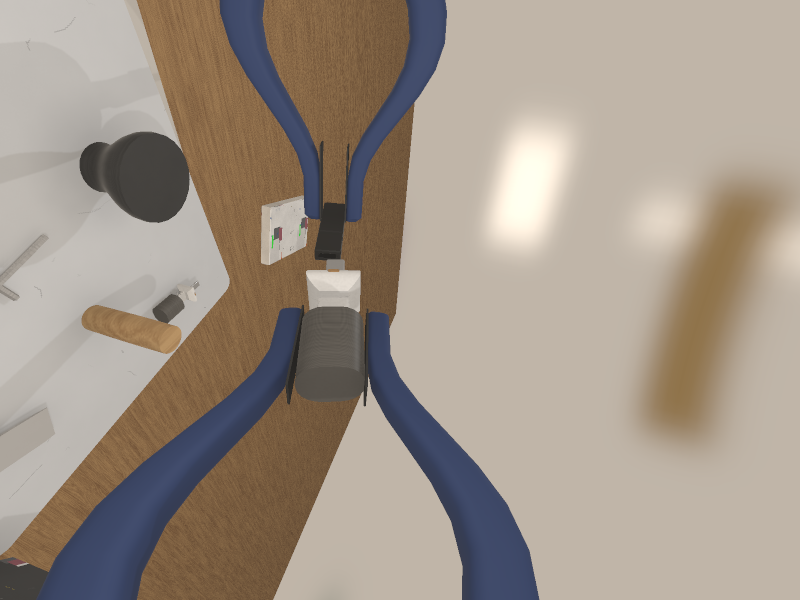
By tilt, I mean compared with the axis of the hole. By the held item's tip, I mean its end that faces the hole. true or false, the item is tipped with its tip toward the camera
true
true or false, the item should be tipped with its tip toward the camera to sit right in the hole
false
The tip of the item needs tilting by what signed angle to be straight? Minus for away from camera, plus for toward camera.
-3°
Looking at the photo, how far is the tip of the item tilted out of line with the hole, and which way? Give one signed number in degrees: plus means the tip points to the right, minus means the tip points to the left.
-3°
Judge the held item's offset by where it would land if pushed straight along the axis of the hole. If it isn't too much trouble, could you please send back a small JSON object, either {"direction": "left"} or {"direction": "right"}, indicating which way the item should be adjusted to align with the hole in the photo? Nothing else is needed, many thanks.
{"direction": "left"}
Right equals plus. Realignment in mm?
-3.2 mm
